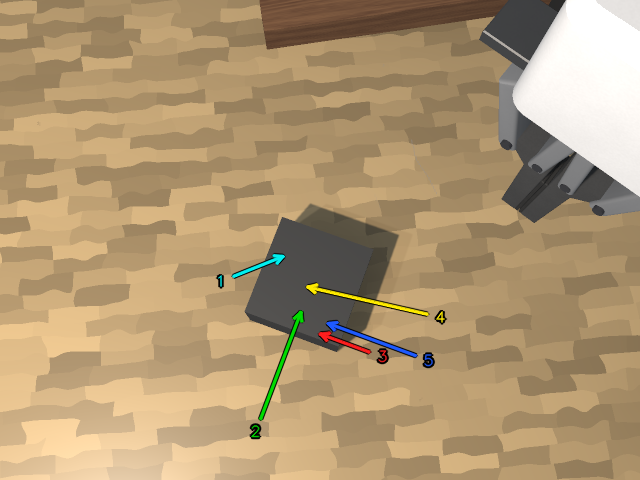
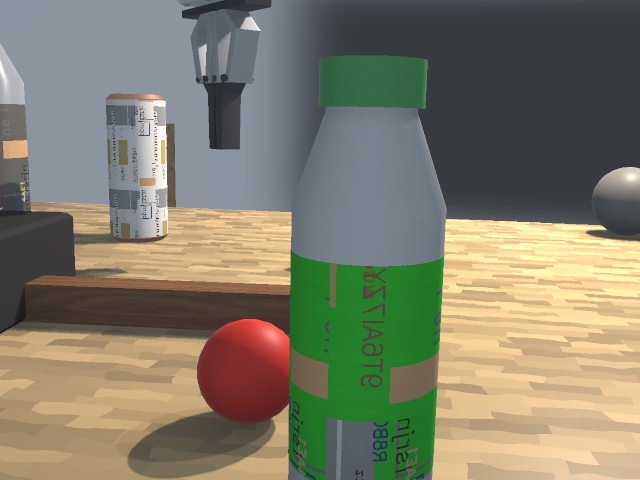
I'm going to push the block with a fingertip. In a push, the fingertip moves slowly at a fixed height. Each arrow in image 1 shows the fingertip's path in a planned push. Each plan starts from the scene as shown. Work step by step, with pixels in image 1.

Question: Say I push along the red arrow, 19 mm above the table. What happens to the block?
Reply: Center of mass: [310, 285]
Path: [369, 352] to [320, 334]
Looking along the push, its line passes 24 mm left of the center of mass.
Pushing on the left turns it clockwise.
Answer: It slides, and turns clockwise by about 25° (seen from above).

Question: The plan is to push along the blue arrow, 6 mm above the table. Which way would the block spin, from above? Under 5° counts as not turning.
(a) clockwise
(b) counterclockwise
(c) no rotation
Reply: Center of mass: [310, 285]
Path: [415, 355] to [328, 323]
Looking along the push, its line passes 15 mm left of the center of mass.
Pushing on the left turns it clockwise.
Answer: a
